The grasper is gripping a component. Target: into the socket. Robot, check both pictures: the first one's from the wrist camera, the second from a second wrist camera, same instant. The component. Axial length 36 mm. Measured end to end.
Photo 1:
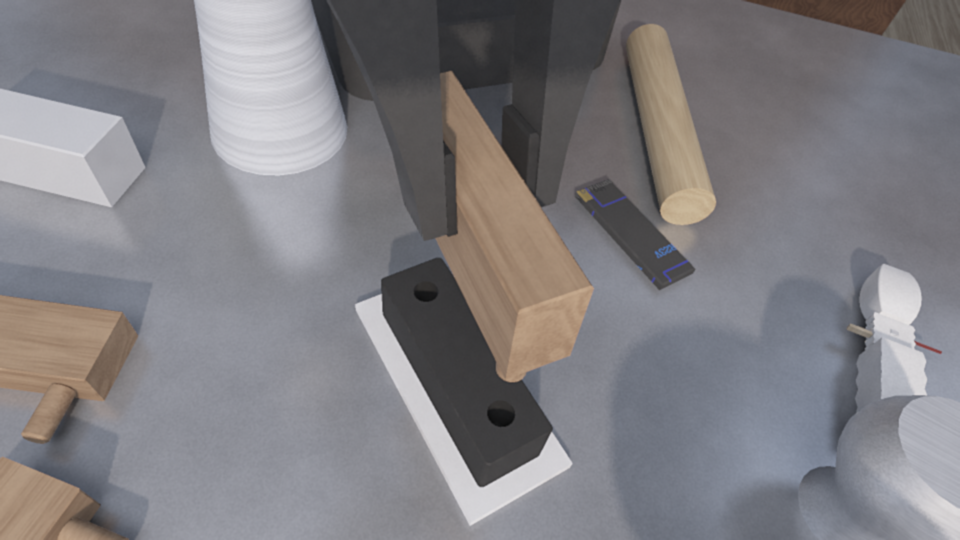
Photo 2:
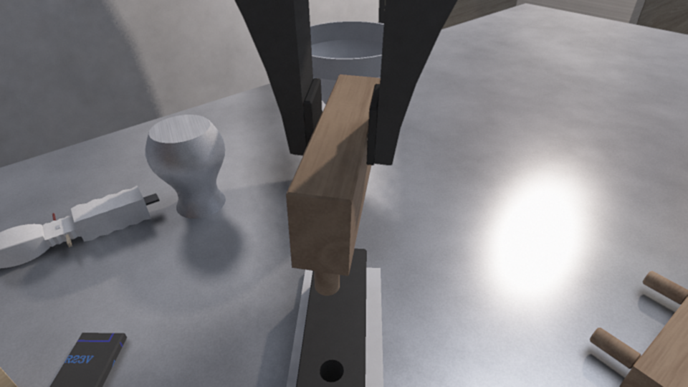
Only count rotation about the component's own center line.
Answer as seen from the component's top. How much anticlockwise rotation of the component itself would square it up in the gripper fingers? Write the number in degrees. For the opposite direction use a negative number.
0

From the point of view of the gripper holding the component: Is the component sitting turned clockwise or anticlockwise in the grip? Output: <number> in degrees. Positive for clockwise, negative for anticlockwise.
0
